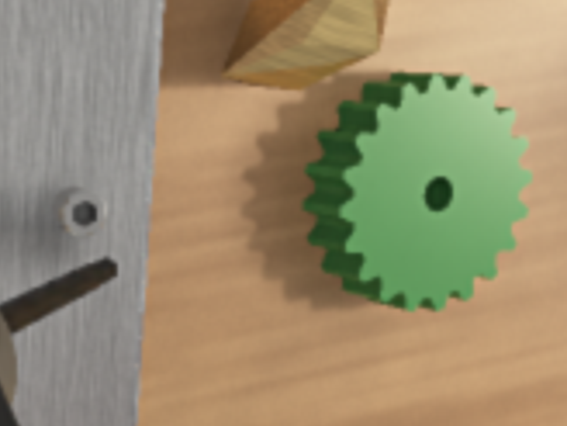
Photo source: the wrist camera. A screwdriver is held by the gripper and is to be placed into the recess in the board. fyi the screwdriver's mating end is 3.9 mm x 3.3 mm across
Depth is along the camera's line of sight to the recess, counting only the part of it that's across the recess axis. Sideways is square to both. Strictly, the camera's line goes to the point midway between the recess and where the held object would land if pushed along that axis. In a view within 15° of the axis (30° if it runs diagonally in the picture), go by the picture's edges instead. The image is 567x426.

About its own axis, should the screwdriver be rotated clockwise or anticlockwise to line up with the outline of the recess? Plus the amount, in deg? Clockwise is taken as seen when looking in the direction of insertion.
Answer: Can't tell exactly from this view: probably between 13 deg clockwise and 20 deg anticlockwise. I'd look again from closer, or from another side.
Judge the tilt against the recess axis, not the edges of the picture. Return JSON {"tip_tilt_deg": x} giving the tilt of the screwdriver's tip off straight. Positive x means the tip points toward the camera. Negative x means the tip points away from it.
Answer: {"tip_tilt_deg": -27}
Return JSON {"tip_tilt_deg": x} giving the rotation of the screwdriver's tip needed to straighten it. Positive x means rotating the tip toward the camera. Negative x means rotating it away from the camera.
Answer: {"tip_tilt_deg": 27}
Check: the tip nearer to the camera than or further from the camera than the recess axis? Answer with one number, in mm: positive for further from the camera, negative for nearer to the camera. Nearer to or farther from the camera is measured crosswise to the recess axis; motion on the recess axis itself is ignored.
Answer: +5.6
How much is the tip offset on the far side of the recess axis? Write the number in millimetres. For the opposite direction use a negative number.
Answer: +5.6
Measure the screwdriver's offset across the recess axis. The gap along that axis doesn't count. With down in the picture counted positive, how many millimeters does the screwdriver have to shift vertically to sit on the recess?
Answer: -5.7 mm
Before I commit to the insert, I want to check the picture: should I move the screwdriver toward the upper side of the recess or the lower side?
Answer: Move it toward the upper side in the picture.
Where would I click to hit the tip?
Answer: (106, 269)
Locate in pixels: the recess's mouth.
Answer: (84, 214)
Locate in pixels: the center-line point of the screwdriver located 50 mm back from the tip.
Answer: (13, 315)
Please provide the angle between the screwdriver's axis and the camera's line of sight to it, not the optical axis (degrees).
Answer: 14 deg
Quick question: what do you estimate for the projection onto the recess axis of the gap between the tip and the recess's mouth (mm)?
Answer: 4.7 mm
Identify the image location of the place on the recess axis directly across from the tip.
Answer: (93, 218)
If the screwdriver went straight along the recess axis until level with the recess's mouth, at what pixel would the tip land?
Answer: (97, 263)
